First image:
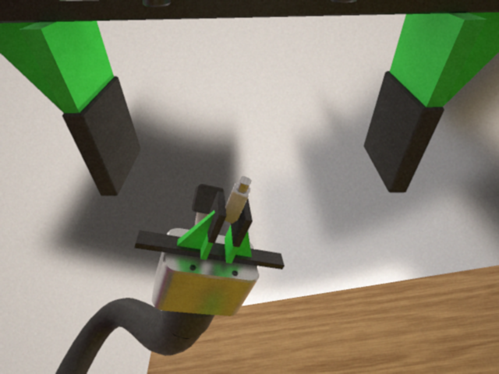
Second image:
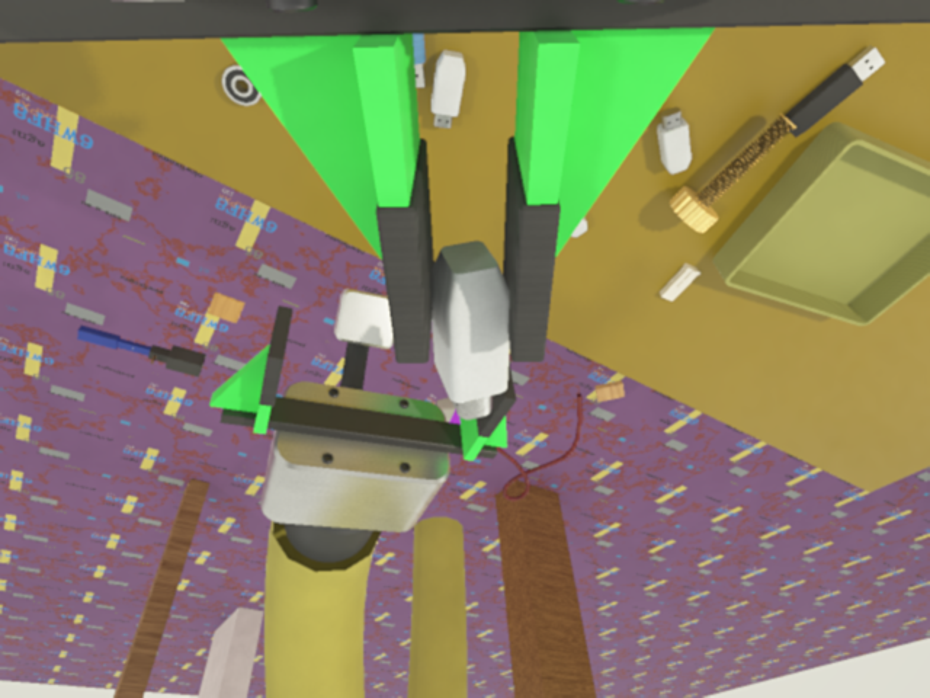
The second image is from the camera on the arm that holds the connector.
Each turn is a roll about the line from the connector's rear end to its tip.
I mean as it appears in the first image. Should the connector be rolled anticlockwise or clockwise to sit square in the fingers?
Anticlockwise
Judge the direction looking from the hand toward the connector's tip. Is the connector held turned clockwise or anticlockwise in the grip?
Anticlockwise
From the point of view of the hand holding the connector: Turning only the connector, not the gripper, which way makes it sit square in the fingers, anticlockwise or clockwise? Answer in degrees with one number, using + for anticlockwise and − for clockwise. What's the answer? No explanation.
-18
